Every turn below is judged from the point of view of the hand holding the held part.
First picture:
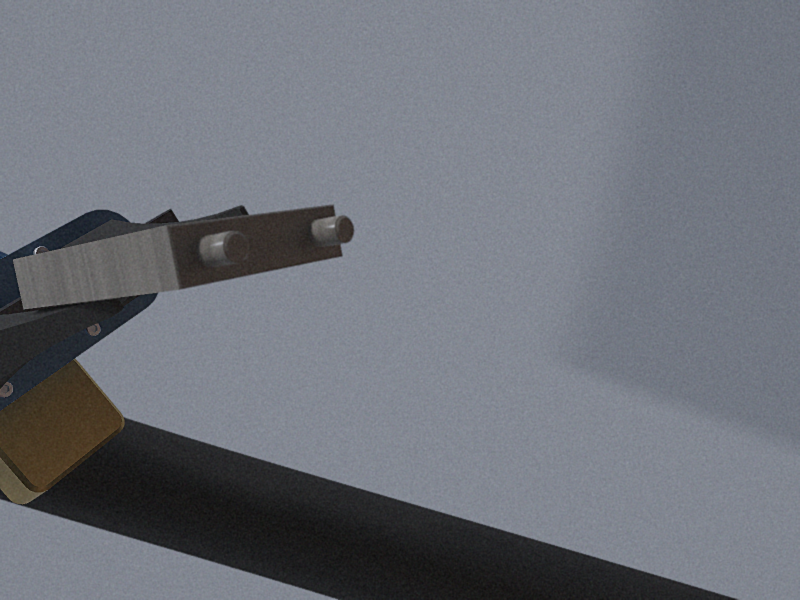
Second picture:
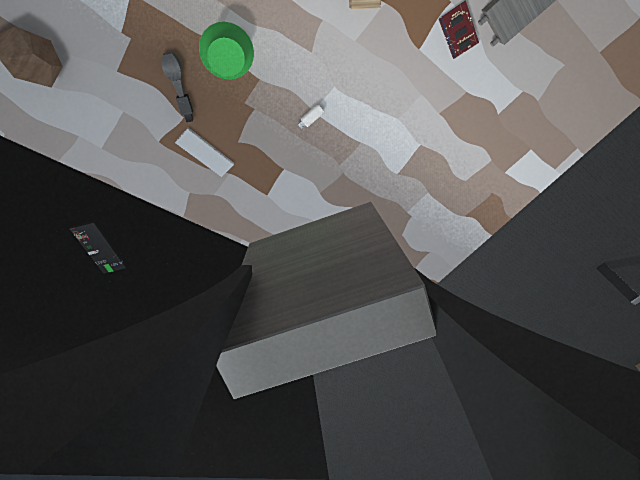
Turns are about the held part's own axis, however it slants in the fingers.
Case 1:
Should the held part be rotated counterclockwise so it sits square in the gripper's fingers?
No
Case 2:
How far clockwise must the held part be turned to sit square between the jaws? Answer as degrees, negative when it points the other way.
20.0
